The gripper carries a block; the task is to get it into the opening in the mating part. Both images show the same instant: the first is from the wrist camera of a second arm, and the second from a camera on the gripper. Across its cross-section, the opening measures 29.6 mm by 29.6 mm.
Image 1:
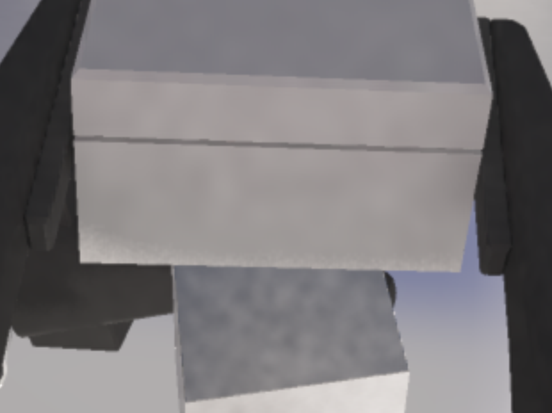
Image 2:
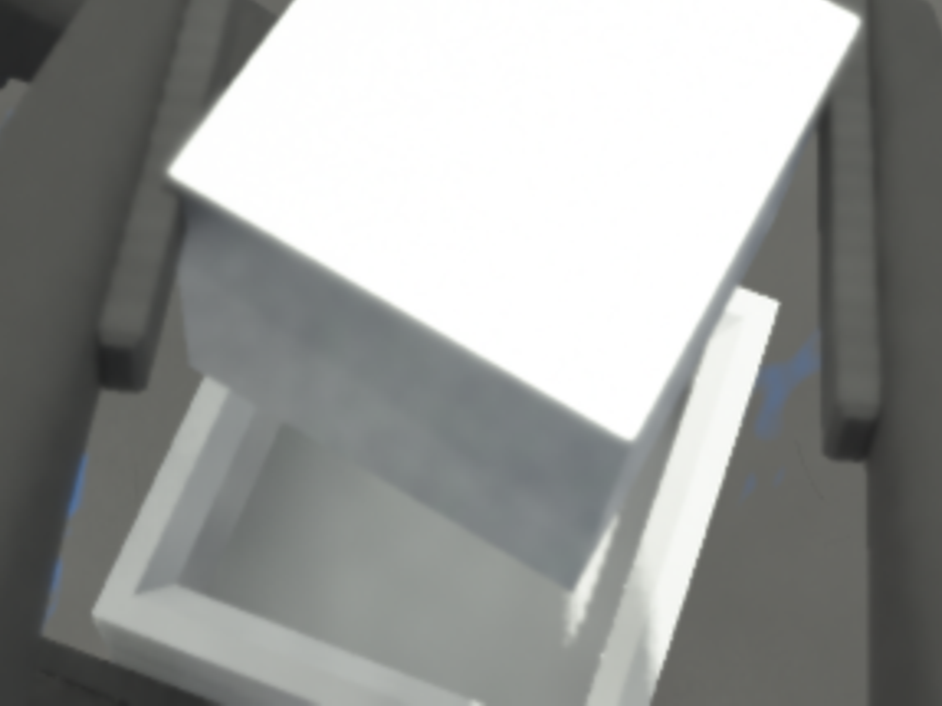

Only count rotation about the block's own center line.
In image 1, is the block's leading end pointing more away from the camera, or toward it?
Toward
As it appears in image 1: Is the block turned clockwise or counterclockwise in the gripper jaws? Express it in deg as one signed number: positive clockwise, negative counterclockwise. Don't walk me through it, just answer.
-24
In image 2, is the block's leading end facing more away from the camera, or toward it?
Away
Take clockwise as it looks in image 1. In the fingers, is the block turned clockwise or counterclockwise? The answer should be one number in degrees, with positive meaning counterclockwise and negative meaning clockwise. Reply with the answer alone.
24
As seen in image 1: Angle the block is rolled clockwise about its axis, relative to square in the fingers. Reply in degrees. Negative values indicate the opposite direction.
-24
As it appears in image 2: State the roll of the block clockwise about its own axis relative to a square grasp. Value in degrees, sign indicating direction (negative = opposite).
24
